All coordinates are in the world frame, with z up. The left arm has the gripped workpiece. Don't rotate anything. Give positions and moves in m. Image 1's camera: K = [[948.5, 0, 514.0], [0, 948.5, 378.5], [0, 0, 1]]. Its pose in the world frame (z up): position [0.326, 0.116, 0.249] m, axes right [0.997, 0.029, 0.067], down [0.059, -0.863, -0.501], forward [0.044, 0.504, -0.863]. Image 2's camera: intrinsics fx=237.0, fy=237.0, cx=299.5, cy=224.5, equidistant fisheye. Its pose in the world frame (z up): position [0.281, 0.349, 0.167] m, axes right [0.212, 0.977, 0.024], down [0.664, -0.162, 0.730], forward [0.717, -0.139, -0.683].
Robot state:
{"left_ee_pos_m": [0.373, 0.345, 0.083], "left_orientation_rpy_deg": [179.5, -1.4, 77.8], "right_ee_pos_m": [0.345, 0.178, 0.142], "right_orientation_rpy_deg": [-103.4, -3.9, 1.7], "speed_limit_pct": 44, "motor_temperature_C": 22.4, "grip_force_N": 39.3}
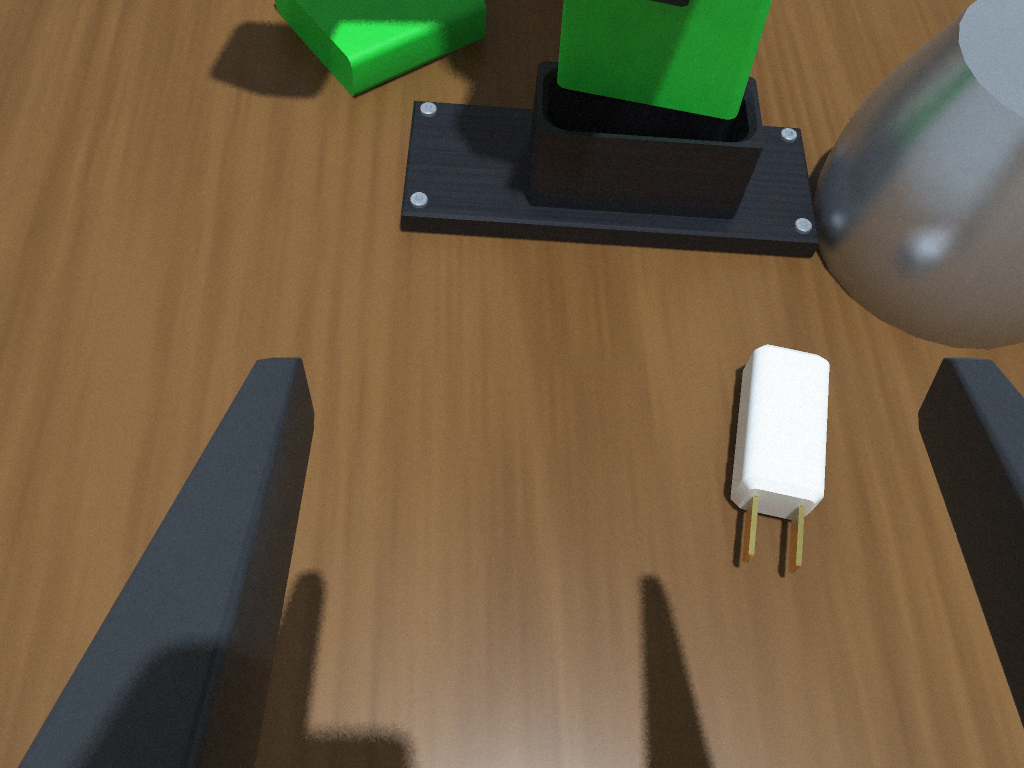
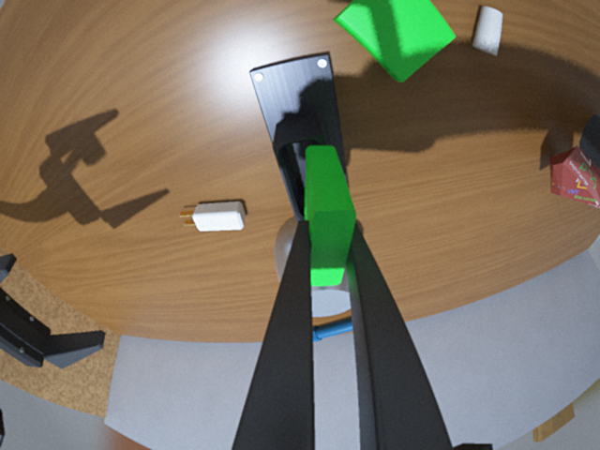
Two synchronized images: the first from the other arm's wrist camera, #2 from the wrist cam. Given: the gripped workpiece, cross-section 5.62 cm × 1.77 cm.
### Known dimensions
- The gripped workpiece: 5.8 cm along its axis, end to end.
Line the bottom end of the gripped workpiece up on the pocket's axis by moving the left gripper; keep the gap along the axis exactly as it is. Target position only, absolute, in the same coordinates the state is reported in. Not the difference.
[0.373, 0.338, 0.083]

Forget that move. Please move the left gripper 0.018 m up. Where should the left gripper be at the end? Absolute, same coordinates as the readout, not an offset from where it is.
[0.373, 0.345, 0.101]
